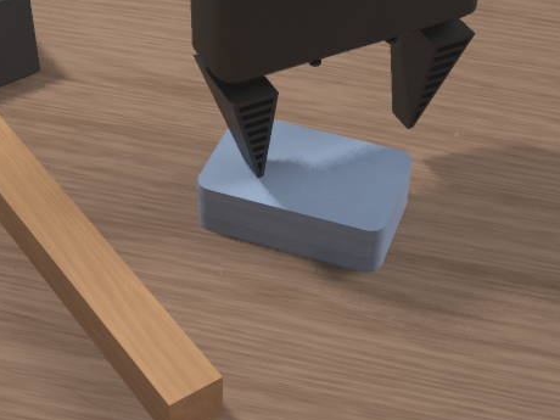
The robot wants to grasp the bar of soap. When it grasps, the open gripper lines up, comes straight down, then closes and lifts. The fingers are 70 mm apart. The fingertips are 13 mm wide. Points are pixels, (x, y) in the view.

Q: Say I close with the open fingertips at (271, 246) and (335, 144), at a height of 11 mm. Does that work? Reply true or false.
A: true
